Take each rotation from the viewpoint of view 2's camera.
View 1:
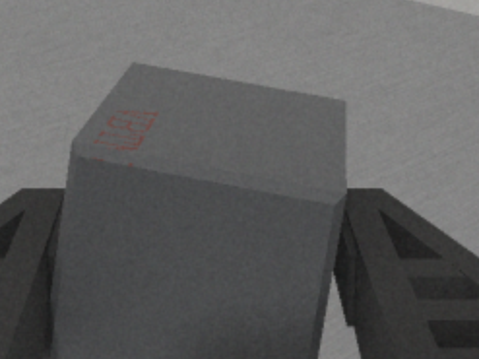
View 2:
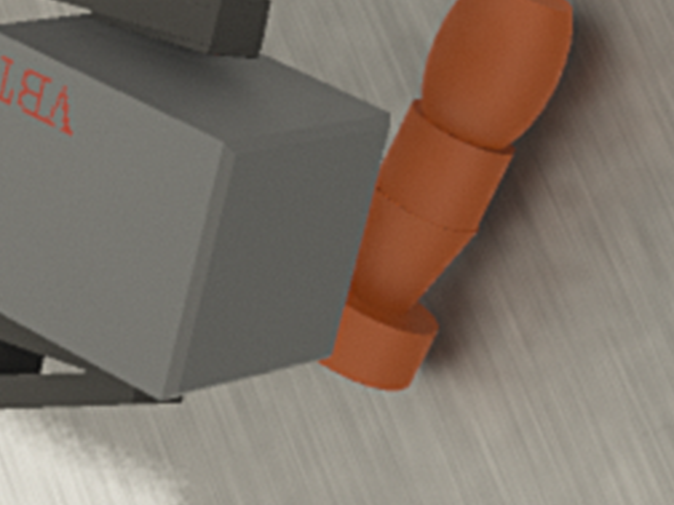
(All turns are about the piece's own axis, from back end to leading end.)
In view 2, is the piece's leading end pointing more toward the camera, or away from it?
toward
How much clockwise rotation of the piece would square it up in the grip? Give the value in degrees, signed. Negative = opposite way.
9
